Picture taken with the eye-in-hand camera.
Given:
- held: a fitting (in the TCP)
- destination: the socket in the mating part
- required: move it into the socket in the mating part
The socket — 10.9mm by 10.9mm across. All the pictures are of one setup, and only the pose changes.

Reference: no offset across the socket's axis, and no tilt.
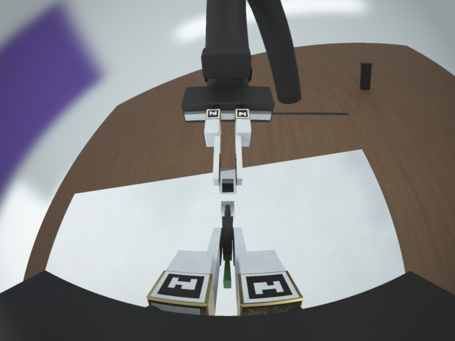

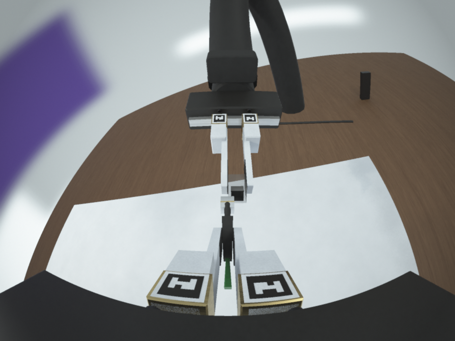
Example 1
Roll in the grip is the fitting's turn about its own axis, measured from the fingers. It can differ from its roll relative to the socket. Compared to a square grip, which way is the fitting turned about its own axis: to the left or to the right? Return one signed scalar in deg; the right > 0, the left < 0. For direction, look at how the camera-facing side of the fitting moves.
0
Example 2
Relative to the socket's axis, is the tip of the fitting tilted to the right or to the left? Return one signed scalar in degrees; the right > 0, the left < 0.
0
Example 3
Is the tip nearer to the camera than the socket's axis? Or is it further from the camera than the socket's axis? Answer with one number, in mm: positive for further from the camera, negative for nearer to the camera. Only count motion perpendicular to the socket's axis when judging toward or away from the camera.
-3
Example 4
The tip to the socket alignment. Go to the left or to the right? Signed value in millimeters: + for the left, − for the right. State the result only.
-8

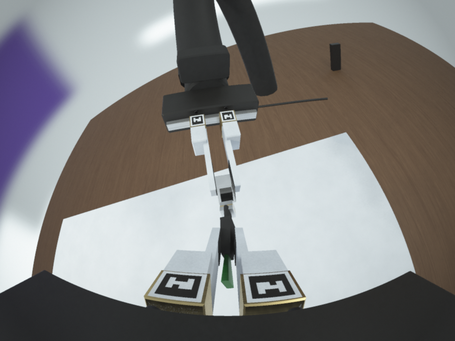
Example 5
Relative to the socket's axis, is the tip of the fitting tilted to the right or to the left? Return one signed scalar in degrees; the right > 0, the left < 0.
9
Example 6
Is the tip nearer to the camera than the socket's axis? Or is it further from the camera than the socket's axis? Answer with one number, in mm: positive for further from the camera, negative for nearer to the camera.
-3
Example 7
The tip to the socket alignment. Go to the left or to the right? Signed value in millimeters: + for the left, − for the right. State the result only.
-1

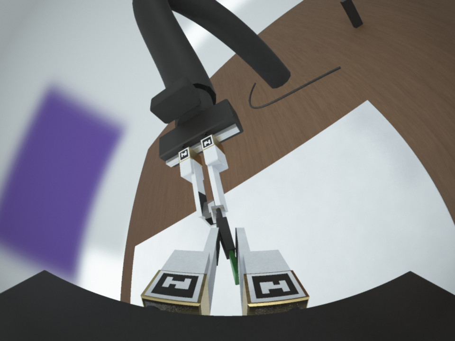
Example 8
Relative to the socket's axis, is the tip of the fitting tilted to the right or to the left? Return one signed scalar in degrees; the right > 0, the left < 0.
-12
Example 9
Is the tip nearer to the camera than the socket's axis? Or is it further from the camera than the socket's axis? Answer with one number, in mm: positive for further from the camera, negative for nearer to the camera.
-29
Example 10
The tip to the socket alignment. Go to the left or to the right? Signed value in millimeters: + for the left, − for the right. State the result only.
4

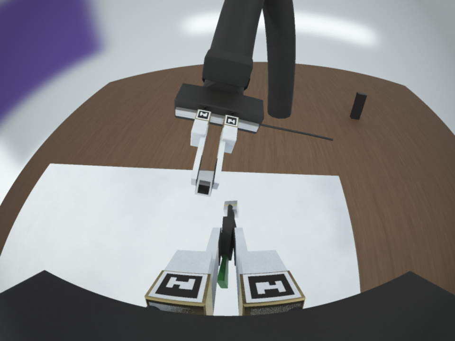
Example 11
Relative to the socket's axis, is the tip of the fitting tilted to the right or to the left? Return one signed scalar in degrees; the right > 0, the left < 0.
5
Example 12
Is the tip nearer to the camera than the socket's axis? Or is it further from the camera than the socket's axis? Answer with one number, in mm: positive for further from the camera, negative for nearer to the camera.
-7
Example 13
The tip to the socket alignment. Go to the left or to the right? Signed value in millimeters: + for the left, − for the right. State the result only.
26

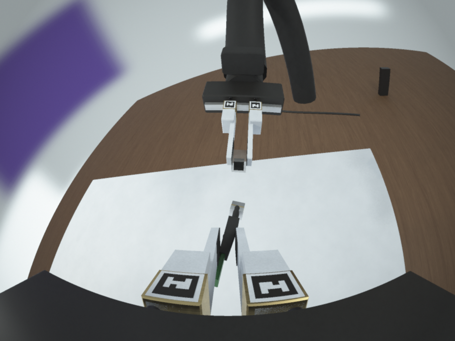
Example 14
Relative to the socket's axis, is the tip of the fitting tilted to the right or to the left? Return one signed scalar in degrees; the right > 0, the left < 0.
8
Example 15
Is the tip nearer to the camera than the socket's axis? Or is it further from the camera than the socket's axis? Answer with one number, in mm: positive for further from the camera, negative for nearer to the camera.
3
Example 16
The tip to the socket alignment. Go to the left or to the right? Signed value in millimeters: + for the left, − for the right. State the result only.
3

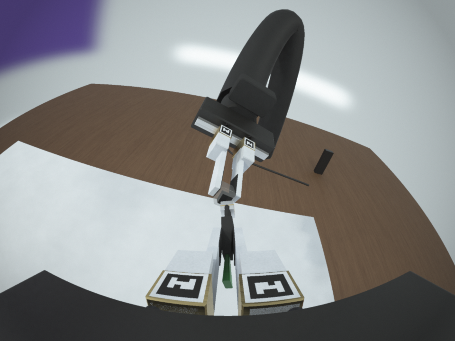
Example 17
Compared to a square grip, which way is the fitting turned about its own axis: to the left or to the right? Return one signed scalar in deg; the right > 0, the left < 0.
-7
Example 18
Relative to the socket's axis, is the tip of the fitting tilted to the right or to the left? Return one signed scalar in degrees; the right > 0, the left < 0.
9
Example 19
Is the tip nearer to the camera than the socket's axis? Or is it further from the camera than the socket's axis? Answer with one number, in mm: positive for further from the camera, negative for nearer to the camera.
-6
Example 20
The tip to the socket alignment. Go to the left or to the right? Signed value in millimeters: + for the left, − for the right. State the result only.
1

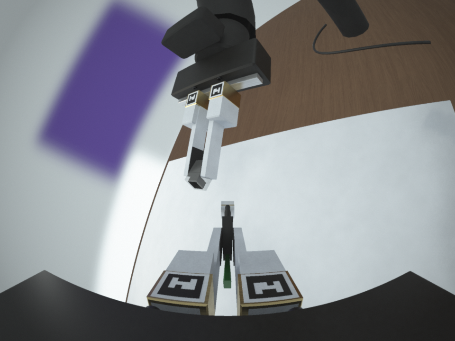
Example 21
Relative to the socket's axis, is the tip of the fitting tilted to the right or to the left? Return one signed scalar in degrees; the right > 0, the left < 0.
-13
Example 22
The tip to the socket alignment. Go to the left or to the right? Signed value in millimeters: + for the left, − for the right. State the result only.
33
